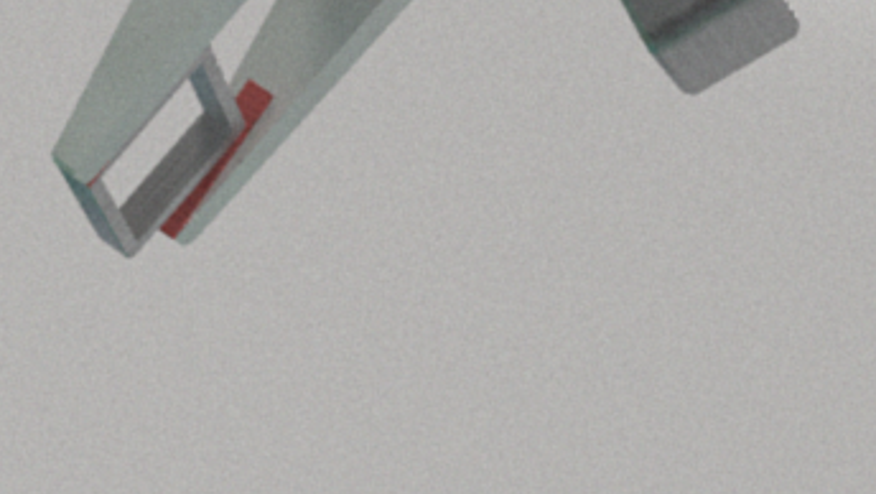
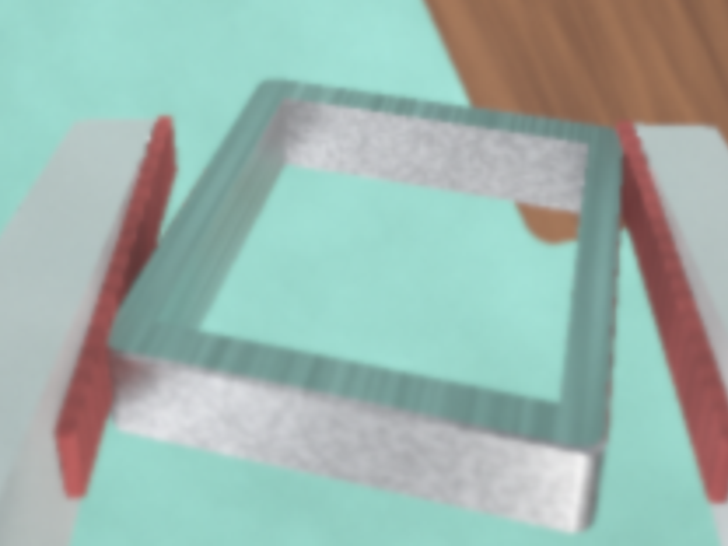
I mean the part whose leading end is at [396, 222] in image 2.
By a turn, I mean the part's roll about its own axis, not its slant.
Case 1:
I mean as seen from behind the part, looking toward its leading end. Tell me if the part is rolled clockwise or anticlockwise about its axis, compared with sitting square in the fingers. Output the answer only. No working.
anticlockwise

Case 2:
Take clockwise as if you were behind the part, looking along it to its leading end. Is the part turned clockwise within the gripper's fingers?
no
